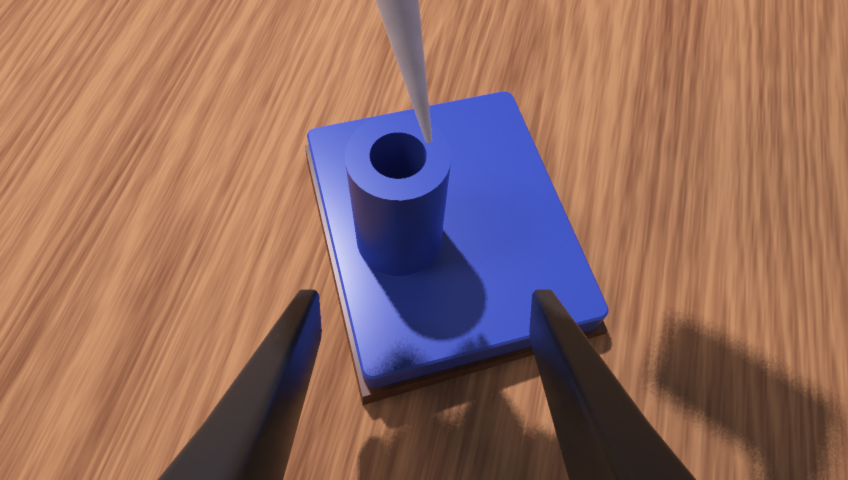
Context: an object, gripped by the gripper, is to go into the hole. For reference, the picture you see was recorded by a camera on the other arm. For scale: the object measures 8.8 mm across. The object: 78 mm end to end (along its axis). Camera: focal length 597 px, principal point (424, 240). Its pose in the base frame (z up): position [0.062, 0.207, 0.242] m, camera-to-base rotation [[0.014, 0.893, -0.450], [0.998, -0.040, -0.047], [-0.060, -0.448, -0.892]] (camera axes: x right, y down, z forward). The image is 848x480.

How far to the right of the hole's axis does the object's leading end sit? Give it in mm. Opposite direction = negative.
7.7
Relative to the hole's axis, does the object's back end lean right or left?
left
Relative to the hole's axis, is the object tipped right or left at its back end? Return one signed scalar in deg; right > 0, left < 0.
-11.2
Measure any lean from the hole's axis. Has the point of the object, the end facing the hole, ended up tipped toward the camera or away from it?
Toward the camera
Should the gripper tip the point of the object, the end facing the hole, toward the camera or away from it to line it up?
Away from it
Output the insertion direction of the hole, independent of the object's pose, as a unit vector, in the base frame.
[0.02, -0.09, -1.00]
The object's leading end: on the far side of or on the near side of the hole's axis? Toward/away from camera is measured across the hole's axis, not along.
near side
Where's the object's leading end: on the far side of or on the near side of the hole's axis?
near side
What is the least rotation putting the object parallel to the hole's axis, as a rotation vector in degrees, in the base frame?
[-11, 7, -1]
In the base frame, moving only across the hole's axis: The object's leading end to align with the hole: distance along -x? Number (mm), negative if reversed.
6.2
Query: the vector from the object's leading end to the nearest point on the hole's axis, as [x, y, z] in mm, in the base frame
[-6.2, -7.5, 0.5]
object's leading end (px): (428, 140)
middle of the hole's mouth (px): (398, 155)
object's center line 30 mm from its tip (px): (405, 35)
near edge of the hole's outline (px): (397, 178)
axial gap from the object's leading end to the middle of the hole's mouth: 14.6 mm
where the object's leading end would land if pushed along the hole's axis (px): (426, 174)
